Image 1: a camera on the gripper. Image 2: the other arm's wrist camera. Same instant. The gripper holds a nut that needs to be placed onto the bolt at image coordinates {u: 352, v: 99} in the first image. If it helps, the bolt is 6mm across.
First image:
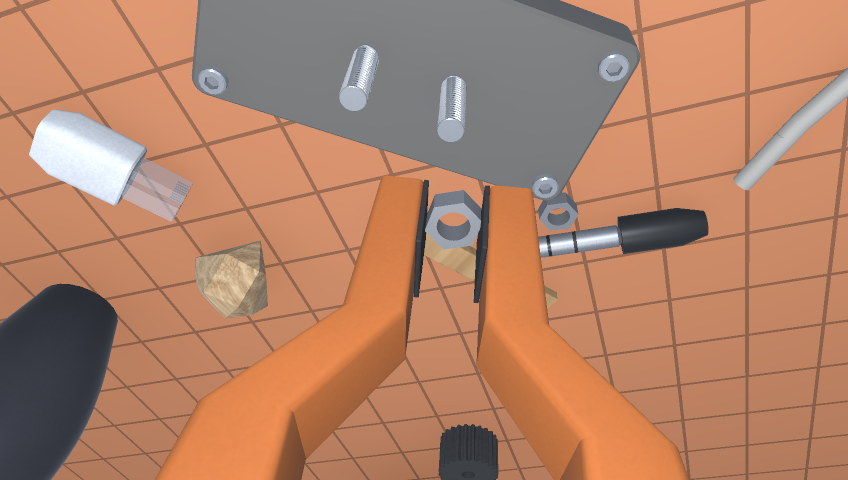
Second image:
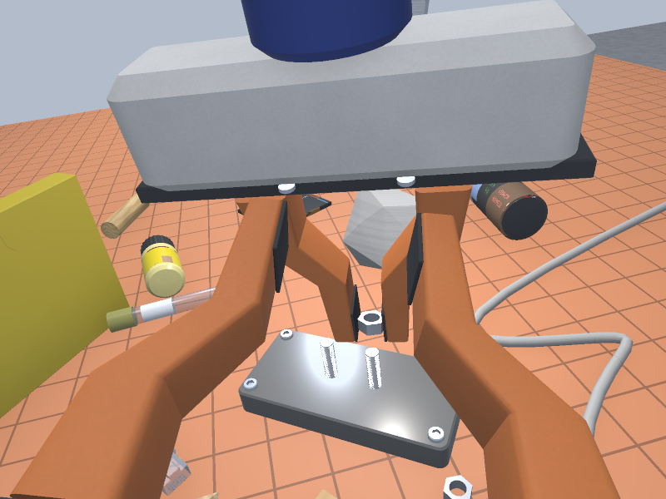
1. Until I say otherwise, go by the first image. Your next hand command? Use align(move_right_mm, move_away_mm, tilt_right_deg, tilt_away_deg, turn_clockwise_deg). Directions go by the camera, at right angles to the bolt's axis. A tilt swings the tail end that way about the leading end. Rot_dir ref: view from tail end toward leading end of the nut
align(-23.6, -9.5, 0, 7, 0)
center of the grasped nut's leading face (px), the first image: (453, 212)
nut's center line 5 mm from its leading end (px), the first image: (453, 226)
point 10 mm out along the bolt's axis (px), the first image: (344, 124)
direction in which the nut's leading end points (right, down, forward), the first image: [0.04, -0.56, 0.83]
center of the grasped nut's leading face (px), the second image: (372, 328)
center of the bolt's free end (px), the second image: (326, 342)
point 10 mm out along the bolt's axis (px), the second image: (323, 324)
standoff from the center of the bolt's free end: 18.8 mm
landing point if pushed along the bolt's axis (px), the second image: (375, 363)
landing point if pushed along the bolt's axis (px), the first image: (456, 158)
